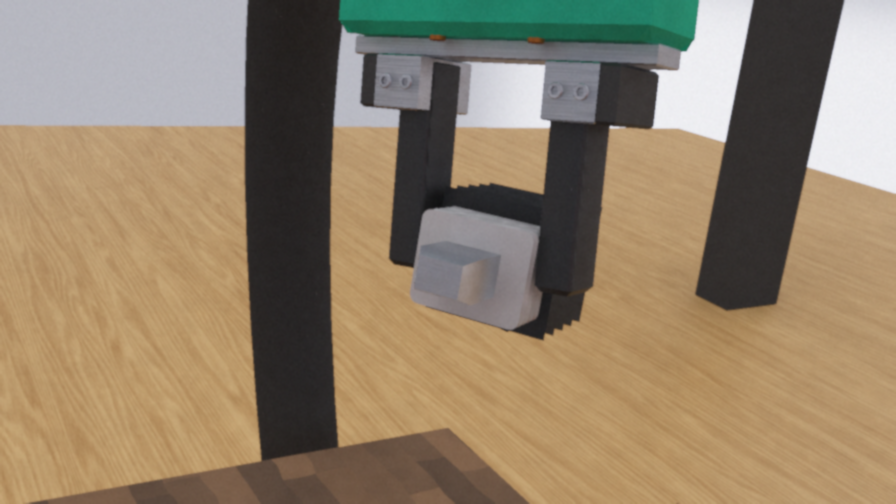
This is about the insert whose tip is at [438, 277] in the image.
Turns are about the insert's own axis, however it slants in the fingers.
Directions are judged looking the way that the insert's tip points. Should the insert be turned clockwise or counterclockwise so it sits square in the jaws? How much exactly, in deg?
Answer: 6° clockwise
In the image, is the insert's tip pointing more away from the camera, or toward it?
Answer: toward
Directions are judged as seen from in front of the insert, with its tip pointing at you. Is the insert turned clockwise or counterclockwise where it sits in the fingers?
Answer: clockwise
